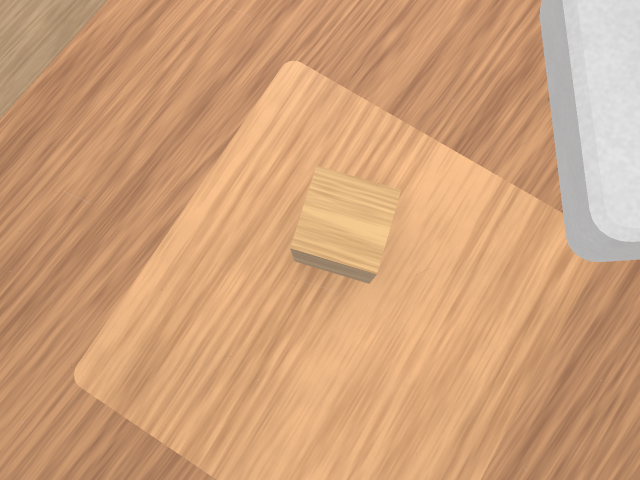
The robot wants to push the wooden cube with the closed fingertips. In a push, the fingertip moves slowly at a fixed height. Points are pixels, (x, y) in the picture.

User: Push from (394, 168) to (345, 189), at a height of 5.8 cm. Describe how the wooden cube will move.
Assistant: It slides, and turns counterclockwise by about 20° (seen from above).
